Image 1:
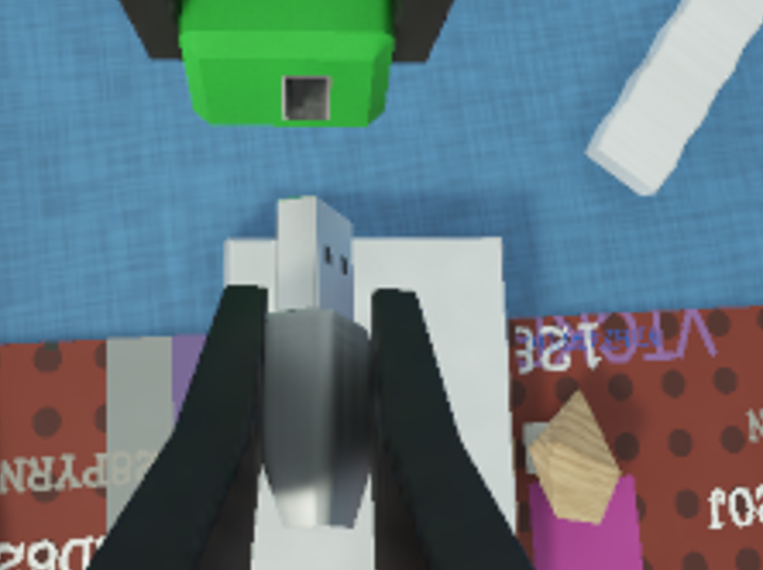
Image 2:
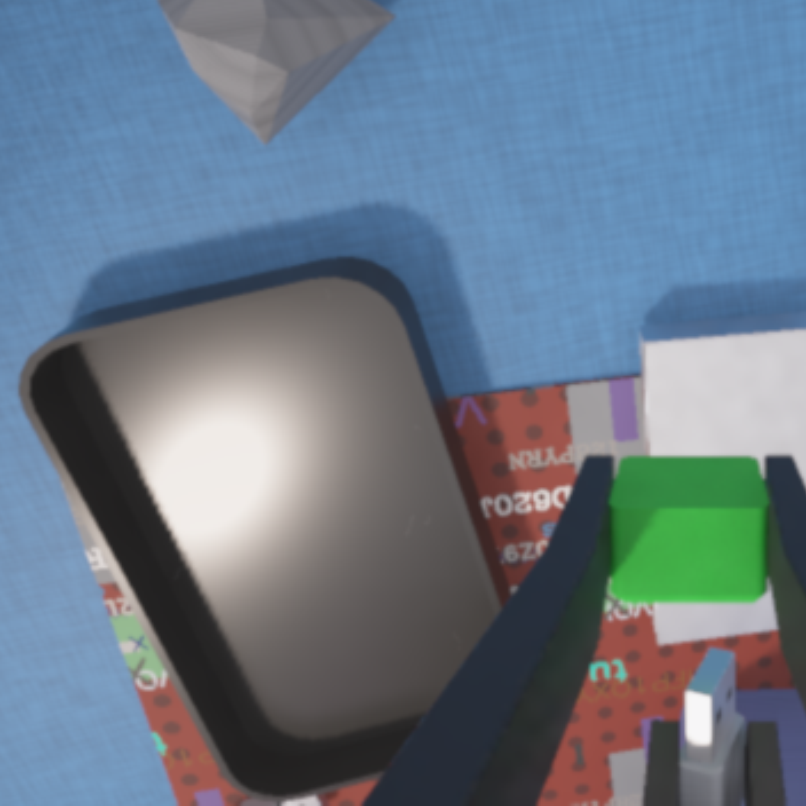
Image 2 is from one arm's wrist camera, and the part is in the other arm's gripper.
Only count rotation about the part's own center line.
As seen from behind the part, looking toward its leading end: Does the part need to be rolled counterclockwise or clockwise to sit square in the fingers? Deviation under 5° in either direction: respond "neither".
clockwise
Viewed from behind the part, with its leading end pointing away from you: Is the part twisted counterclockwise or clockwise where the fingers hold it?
counterclockwise
